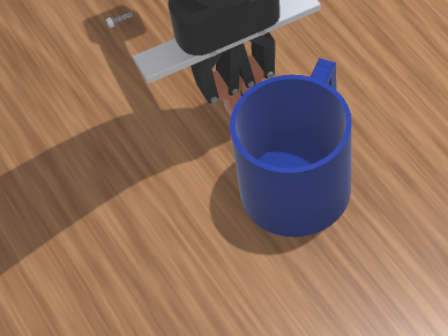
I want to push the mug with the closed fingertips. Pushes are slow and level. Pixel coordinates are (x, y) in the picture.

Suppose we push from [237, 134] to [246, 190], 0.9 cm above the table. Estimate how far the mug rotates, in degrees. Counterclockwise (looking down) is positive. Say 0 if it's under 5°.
27
